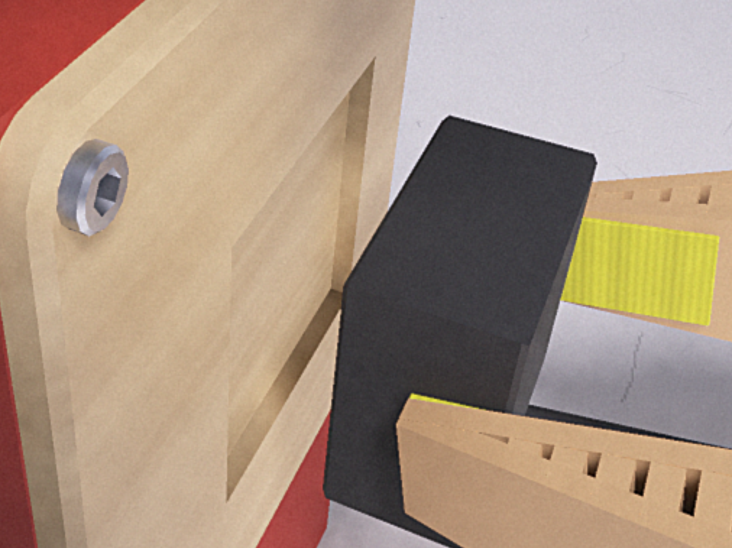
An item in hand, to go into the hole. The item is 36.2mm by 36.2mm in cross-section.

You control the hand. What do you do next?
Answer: It's lined up and straight, so push it straight in.
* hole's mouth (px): (302, 275)
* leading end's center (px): (382, 301)
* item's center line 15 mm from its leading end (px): (497, 339)
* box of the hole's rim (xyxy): [226, 56, 375, 503]
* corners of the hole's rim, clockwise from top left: (375, 56), (348, 294), (226, 503), (231, 247)
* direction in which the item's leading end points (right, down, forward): [-0.90, -0.28, 0.33]
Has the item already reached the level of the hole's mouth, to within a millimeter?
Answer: no
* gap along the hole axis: 11.6 mm
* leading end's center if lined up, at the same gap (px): (384, 303)
